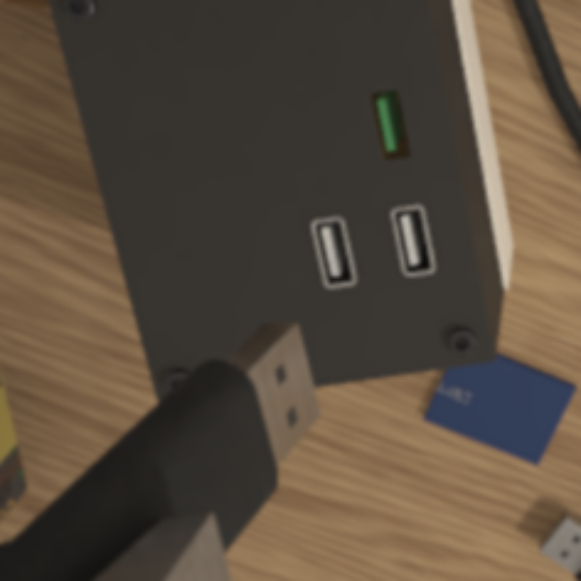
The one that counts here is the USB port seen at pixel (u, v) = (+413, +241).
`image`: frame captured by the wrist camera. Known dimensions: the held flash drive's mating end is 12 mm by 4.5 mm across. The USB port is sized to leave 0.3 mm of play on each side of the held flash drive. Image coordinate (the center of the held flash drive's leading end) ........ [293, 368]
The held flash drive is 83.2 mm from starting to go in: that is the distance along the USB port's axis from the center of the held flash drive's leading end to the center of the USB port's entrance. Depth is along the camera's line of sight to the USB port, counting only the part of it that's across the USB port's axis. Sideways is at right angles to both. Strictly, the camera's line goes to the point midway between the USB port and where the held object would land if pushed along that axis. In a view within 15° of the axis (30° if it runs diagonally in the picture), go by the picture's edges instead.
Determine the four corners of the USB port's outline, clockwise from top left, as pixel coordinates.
[393, 211], [420, 207], [433, 270], [406, 274]
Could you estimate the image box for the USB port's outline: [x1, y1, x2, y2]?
[393, 207, 433, 274]
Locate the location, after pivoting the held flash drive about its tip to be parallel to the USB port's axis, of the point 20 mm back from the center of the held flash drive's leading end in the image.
[246, 463]
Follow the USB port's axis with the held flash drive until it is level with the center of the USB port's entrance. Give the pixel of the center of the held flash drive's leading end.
[395, 158]
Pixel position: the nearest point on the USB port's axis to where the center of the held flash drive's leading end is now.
[324, 493]
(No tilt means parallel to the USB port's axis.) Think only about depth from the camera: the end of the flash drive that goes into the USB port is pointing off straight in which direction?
Toward the camera
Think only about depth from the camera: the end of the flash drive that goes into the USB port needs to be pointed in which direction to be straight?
Away from the camera
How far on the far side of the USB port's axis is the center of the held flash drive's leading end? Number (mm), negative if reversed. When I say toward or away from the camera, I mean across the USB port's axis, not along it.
-14
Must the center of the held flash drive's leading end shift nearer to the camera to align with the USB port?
No
